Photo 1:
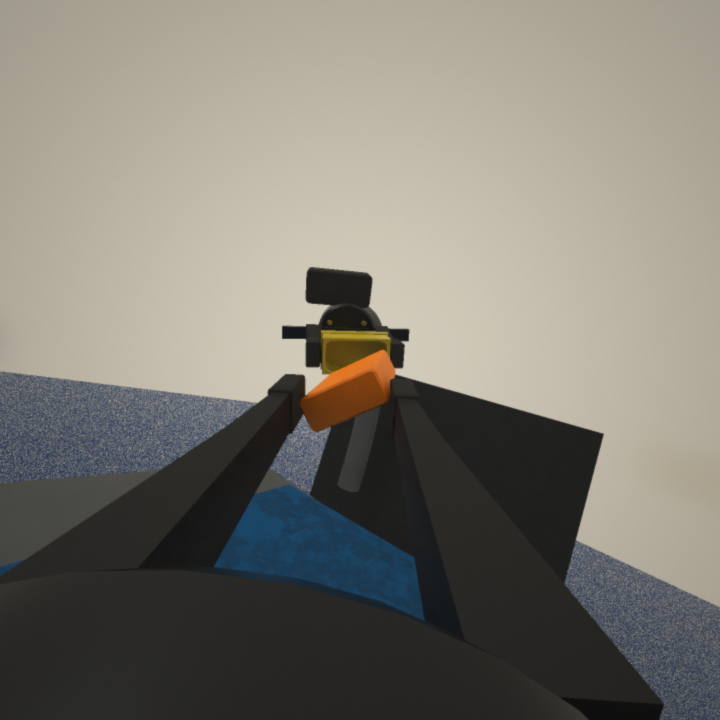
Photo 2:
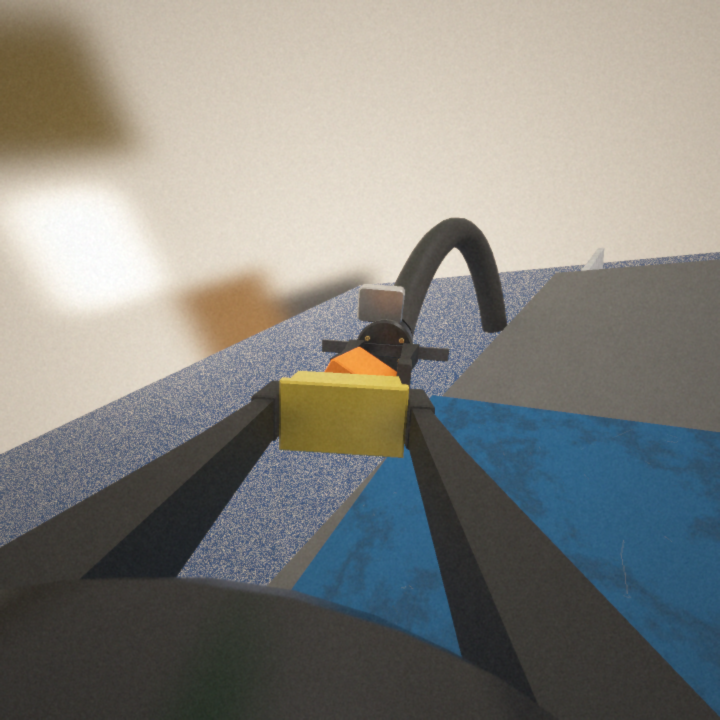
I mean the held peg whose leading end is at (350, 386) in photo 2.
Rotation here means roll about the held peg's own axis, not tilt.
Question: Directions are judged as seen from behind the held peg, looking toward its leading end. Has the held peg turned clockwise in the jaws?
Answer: No
